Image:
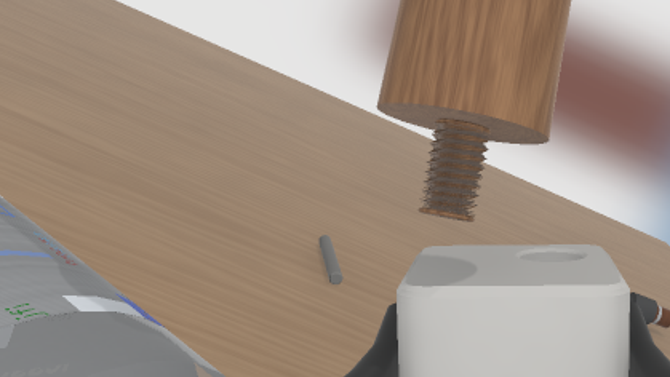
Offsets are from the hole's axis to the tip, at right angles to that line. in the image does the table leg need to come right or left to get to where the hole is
right
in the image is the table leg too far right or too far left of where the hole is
too far left
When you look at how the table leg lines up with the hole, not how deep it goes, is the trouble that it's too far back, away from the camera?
No
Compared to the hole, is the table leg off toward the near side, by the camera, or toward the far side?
Toward the near side, 9.1 mm.
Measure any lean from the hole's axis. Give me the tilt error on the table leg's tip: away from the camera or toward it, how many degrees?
Toward the camera, 11°
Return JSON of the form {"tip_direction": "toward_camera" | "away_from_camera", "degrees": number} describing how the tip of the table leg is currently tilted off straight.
{"tip_direction": "toward_camera", "degrees": 11}
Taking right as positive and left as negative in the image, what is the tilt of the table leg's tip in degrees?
-11°
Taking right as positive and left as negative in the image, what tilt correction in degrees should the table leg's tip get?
11°
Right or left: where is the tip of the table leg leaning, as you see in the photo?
left
